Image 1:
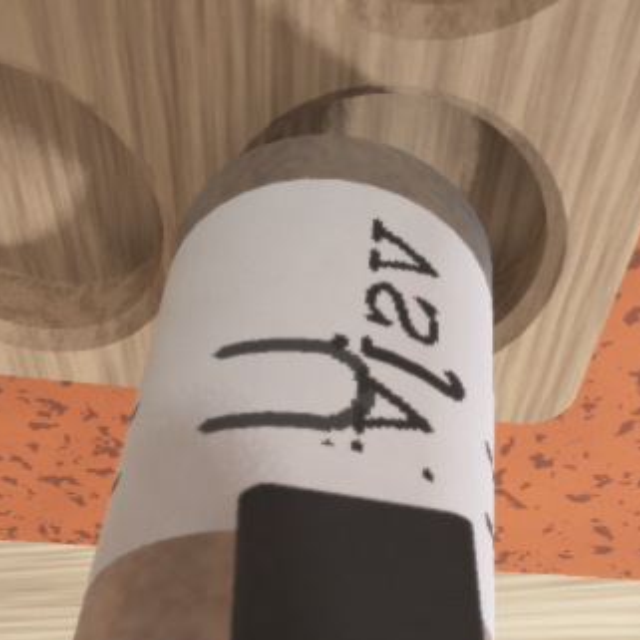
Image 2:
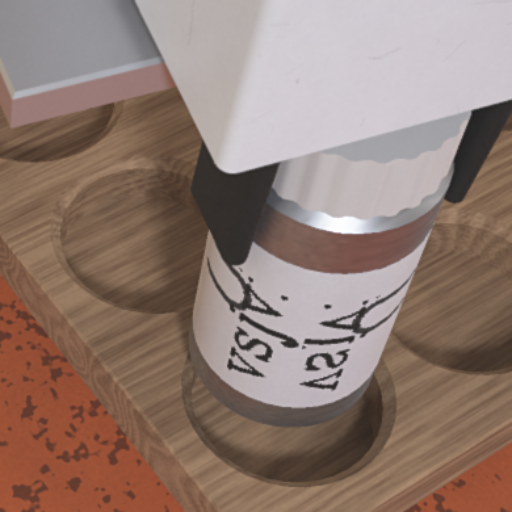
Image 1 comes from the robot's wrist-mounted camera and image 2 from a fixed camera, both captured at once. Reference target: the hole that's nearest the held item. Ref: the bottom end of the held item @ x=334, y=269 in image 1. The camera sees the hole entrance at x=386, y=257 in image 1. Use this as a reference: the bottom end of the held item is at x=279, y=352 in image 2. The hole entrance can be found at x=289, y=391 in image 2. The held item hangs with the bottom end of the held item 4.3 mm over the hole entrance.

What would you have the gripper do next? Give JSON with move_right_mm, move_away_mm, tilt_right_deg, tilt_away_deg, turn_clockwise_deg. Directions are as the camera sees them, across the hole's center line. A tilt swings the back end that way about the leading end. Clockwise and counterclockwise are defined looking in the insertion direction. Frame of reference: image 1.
{"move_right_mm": 5.5, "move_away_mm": 1.3, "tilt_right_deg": 0, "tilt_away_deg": 0, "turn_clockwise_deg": 0}
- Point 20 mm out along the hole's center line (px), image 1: x=375, y=390
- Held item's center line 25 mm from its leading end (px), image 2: x=304, y=269
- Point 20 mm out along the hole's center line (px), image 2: x=308, y=328
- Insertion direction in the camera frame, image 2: [-0.05, 0.55, 0.84]
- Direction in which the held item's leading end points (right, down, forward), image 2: [-0.05, 0.55, 0.84]
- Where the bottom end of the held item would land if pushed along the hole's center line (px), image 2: x=276, y=366
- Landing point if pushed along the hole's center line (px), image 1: x=337, y=242
